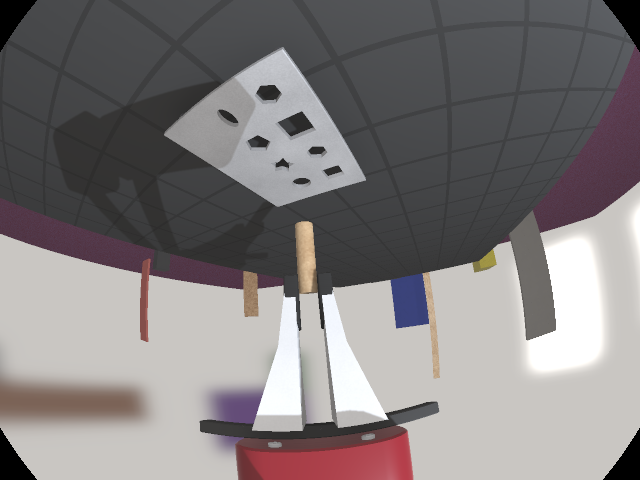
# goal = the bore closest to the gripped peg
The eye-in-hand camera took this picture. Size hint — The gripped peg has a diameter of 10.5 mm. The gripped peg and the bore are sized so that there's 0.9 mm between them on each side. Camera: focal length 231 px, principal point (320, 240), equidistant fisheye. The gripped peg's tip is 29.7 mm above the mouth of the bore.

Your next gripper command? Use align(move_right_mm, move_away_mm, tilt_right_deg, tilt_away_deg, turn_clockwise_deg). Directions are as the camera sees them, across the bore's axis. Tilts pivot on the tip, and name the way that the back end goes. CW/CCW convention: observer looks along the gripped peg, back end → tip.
align(0.0, 0.2, 0, 0, 0)
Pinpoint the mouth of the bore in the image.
(301, 182)
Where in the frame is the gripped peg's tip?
(303, 224)
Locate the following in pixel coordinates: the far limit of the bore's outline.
(301, 187)
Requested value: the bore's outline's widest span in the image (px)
19 px
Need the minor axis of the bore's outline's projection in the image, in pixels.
10 px
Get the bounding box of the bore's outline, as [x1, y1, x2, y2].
[292, 177, 310, 187]
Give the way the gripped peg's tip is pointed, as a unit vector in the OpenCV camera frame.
[-0.08, -0.95, 0.31]
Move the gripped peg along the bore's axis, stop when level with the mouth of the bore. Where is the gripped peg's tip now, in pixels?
(301, 182)
